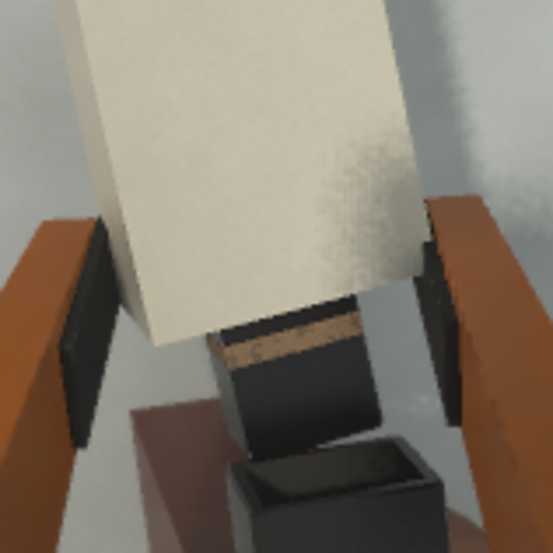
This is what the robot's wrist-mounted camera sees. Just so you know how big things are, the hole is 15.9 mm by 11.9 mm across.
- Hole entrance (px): x=331, y=472
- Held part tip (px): x=306, y=434
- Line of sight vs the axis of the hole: 68°
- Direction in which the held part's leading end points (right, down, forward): [0.20, 0.98, 0.08]
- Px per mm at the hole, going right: 10.2
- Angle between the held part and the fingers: 100°
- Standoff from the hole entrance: 1 mm
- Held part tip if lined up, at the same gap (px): x=329, y=461
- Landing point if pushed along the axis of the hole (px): x=307, y=444
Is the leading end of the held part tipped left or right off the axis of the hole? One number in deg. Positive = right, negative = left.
7
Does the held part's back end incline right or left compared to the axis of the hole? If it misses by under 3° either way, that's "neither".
Left
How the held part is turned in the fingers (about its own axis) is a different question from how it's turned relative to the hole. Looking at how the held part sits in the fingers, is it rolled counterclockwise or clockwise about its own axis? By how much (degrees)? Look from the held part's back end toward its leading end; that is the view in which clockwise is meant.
Counterclockwise, 15°
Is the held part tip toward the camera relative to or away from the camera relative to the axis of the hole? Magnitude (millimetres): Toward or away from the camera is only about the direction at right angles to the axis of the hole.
Away, 9 mm
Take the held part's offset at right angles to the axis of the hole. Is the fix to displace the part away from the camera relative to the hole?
No
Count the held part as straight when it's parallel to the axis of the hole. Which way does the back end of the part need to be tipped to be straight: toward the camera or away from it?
The back end needs to be tipped toward the camera.
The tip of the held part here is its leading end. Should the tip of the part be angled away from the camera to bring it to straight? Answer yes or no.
yes
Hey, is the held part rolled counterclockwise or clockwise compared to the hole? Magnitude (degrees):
Counterclockwise, 3°
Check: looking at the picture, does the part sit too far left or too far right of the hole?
Too far left
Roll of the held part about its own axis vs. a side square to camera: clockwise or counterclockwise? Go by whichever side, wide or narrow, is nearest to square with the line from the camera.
Counterclockwise
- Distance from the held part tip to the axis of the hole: 9 mm
